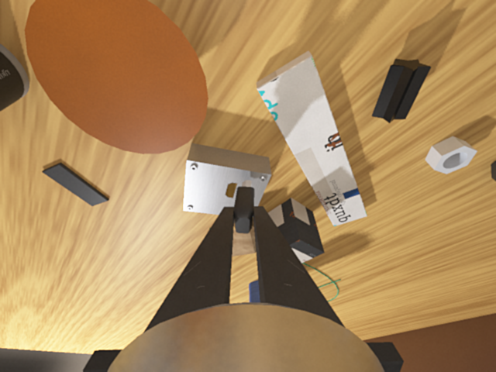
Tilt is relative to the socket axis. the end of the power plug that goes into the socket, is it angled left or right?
right
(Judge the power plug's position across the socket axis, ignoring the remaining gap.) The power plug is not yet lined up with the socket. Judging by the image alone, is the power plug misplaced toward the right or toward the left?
Toward the right
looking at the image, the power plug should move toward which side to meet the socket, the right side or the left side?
the left side
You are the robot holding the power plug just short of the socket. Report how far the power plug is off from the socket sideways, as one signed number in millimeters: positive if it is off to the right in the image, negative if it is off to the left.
+12.9 mm
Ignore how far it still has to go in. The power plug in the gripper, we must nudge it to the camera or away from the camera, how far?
Away from the camera, 11.0 mm.
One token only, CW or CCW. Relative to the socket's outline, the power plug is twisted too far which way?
CCW
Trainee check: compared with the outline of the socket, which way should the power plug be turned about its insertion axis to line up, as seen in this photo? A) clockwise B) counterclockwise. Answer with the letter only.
A
